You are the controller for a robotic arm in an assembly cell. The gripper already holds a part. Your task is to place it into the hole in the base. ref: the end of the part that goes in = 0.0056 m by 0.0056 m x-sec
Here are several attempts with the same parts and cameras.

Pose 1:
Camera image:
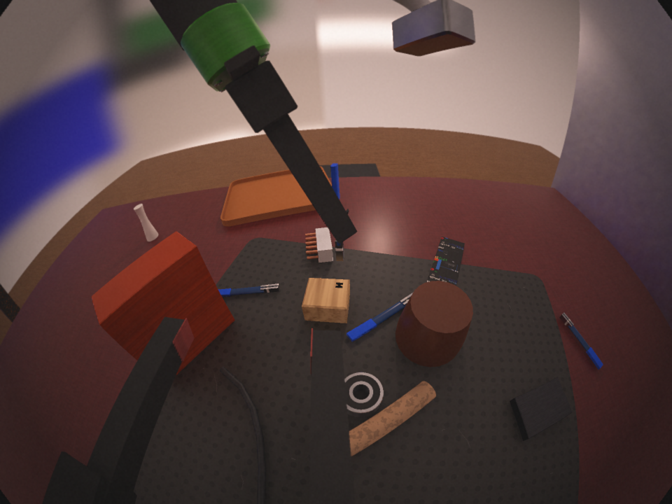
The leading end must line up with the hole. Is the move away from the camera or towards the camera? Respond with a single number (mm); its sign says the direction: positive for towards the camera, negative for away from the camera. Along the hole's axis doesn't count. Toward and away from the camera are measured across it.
2.4
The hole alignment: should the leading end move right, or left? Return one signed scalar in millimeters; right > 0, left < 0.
-2.0
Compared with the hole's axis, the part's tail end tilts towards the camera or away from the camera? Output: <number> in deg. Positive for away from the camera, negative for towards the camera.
8
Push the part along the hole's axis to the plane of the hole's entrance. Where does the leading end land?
[341, 283]
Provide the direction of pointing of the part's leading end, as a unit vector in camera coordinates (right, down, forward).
[0.06, 0.84, 0.54]

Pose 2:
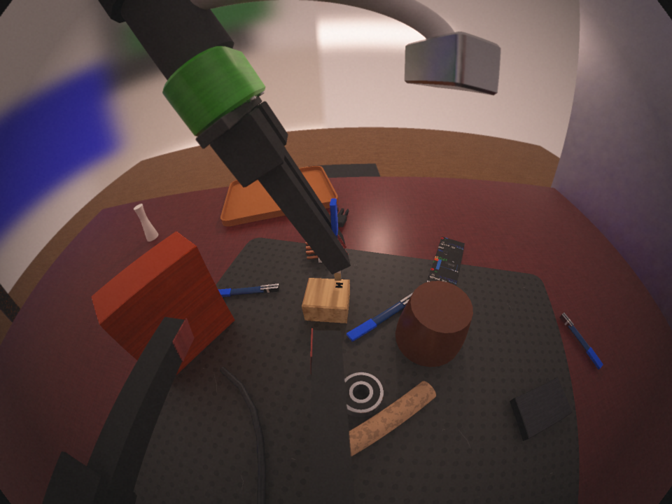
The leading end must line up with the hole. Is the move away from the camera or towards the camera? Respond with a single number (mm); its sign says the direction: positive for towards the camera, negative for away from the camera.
1.6
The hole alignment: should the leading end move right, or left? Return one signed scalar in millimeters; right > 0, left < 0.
0.6
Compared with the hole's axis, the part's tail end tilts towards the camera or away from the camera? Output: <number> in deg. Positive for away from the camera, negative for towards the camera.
-3
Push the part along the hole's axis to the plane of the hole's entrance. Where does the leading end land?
[338, 283]
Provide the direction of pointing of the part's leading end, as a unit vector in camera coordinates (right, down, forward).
[0.05, 0.73, 0.68]

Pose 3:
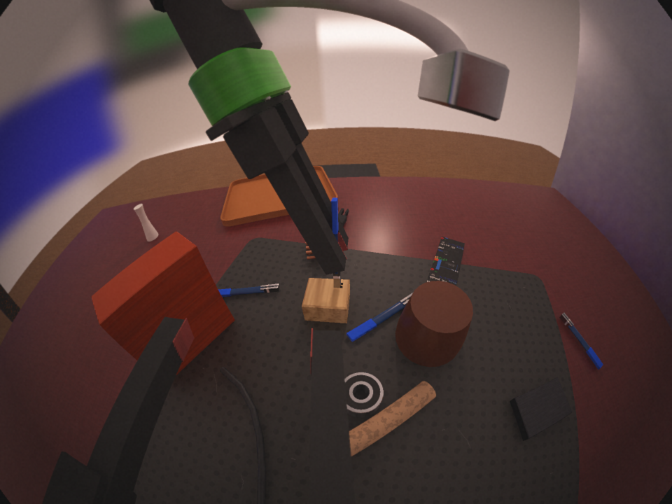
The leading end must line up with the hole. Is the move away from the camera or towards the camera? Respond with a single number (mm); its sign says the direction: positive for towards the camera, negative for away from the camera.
-3.5
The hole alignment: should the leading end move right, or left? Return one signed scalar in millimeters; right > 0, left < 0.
1.7
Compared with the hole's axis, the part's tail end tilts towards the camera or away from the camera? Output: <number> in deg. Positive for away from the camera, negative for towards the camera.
12
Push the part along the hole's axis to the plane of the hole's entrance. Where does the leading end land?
[337, 288]
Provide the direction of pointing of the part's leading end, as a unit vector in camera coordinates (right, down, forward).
[0.03, 0.87, 0.49]

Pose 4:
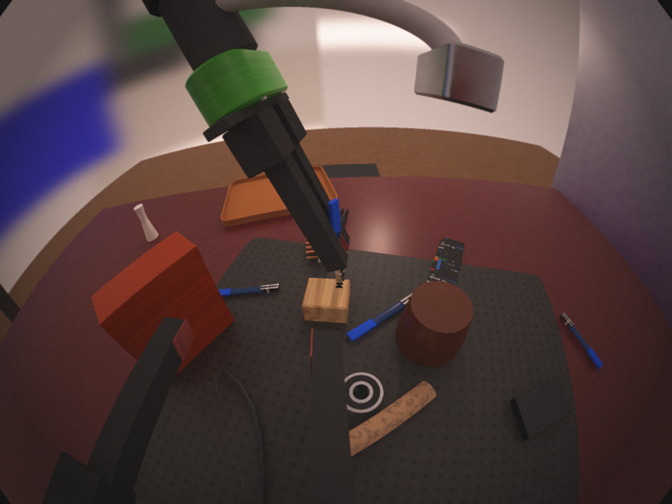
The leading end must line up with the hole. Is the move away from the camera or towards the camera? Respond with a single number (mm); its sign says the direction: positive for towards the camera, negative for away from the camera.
2.0
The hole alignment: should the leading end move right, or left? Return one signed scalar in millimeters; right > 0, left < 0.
-1.3
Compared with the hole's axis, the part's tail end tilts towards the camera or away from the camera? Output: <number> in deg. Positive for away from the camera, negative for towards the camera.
3
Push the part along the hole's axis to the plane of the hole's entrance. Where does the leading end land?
[340, 283]
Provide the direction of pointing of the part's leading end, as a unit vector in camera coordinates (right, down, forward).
[0.08, 0.79, 0.61]

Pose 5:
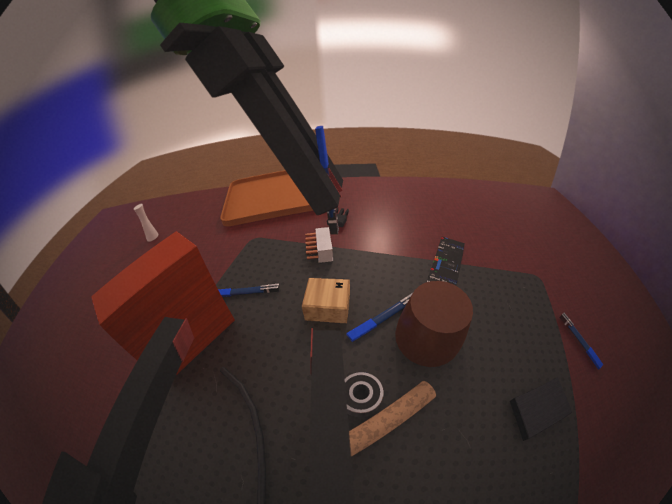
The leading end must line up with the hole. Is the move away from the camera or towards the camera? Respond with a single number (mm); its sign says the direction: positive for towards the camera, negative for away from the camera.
0.2
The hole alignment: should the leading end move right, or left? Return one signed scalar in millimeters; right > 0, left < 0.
1.2
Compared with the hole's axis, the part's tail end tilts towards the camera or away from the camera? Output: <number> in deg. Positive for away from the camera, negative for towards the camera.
2
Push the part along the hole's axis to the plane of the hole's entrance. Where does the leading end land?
[337, 285]
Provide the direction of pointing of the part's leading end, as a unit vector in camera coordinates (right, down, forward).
[0.12, 0.77, 0.62]

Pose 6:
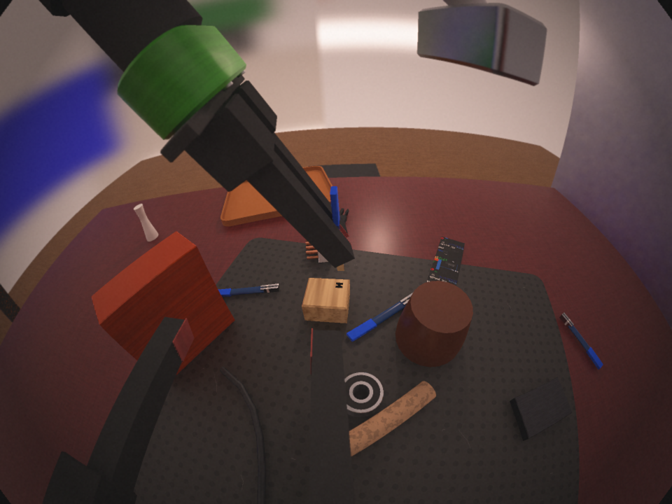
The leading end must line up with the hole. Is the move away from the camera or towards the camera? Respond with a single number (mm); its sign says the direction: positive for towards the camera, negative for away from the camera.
-2.3
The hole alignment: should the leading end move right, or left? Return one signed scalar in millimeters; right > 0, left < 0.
-2.2
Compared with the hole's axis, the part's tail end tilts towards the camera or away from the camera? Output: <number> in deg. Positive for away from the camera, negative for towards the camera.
-9
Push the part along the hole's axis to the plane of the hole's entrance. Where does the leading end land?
[341, 287]
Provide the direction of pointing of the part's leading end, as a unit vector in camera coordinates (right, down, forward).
[0.08, 0.64, 0.76]

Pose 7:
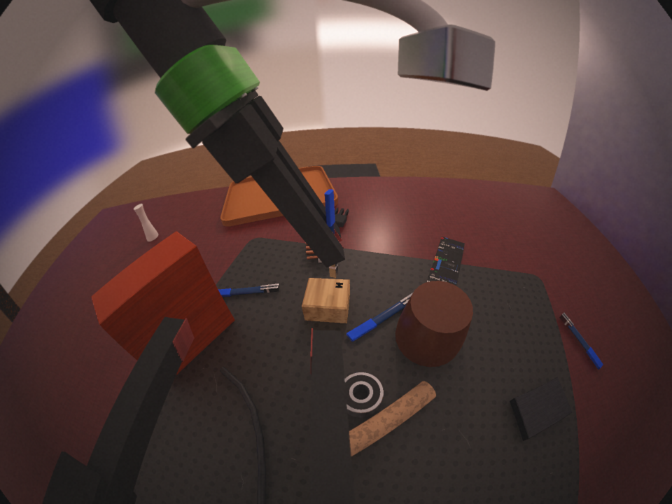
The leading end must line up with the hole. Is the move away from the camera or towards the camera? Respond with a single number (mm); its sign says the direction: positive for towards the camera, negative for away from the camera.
2.0
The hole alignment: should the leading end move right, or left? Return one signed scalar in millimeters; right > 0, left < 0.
4.0
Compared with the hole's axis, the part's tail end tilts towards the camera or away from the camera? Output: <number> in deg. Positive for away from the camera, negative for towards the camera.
3
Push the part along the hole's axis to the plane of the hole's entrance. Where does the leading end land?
[334, 283]
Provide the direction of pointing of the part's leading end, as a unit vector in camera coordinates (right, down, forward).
[0.04, 0.80, 0.60]
